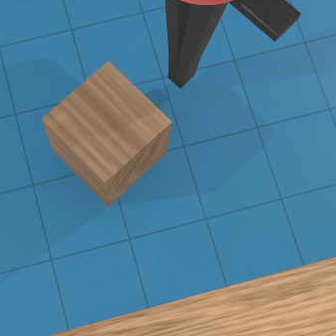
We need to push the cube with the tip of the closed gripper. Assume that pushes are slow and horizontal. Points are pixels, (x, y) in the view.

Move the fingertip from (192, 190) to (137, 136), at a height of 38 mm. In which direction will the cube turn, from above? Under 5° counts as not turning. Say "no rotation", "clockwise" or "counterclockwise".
counterclockwise
